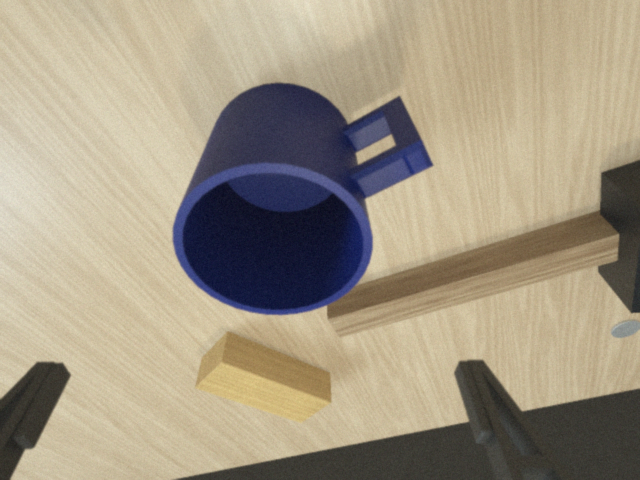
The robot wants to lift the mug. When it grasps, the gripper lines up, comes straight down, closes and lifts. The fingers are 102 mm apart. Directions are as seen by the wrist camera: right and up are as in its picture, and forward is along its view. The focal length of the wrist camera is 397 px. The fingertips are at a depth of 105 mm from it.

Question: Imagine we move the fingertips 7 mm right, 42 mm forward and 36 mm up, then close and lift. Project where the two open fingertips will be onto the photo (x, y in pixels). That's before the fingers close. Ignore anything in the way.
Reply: (159, 232) and (434, 234)

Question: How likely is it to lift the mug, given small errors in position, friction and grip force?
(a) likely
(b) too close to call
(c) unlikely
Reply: b
